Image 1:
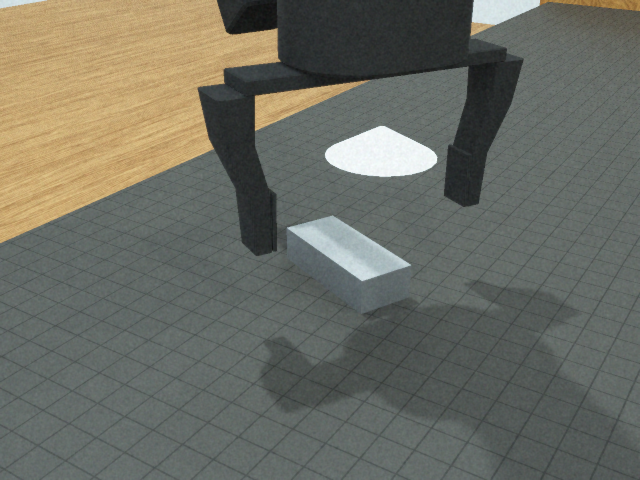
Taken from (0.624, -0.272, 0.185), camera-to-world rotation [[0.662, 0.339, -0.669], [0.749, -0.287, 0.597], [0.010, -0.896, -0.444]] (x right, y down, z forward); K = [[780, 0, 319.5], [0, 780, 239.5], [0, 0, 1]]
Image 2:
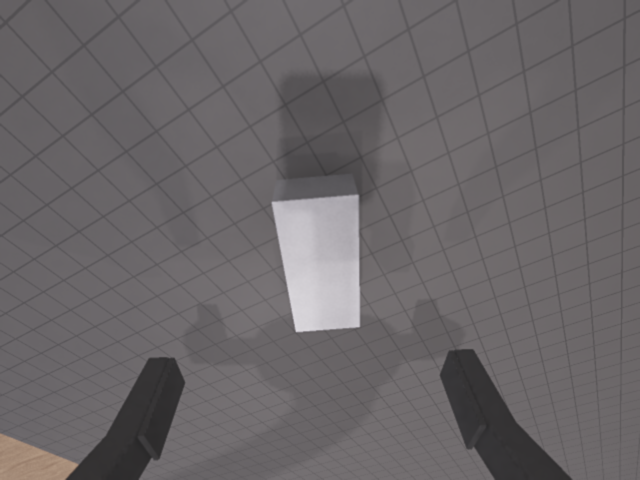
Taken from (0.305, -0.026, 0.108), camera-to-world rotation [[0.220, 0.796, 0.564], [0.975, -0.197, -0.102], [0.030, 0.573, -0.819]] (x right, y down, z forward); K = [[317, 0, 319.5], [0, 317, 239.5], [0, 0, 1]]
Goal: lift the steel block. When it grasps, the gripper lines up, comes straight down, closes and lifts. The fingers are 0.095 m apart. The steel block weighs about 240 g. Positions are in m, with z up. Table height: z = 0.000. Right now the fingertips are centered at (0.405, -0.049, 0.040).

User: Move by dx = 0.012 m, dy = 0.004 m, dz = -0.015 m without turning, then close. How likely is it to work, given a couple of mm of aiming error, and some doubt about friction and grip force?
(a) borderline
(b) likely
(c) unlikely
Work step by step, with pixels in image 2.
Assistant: Open fingertips: (215, 351) and (440, 345)
Their height above the table: 0.025 m
Way in: clear.
Between the pads: nothing. They close 0.008 m short of it.
Answer: c

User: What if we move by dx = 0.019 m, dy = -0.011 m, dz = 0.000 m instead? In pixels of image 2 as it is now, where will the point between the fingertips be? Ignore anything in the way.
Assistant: (297, 397)

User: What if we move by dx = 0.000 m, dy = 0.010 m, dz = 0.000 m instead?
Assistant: (340, 361)

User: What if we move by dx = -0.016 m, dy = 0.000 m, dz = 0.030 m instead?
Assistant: (300, 435)

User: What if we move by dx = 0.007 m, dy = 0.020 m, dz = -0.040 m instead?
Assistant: (357, 290)

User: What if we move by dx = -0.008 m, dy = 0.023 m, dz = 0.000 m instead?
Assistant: (372, 343)

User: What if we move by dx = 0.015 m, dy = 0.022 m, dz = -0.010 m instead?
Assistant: (373, 356)

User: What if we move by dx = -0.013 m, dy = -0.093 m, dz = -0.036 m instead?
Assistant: (111, 311)
